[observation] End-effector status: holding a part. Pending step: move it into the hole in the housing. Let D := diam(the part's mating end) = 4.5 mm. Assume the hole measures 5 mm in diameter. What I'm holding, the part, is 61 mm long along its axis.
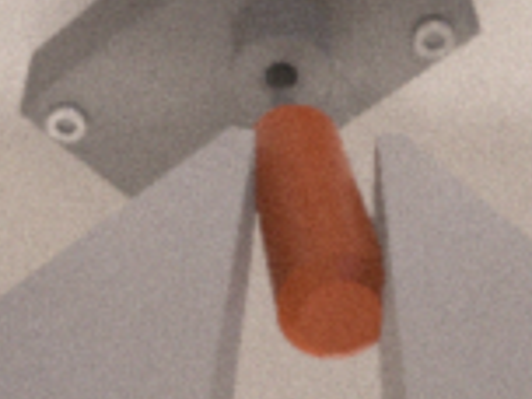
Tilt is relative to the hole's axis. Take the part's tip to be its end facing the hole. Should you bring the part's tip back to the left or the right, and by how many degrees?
The right, 5°

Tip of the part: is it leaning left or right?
Left.

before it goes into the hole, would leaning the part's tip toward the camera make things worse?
no

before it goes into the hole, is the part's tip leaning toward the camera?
no

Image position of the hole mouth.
(281, 80)

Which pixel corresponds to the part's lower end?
(277, 91)

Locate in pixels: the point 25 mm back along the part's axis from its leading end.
(298, 166)

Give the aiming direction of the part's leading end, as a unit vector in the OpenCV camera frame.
[-0.11, -0.44, 0.89]

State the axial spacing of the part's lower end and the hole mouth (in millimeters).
3.8 mm

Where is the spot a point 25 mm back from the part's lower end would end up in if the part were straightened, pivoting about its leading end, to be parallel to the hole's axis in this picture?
(282, 208)
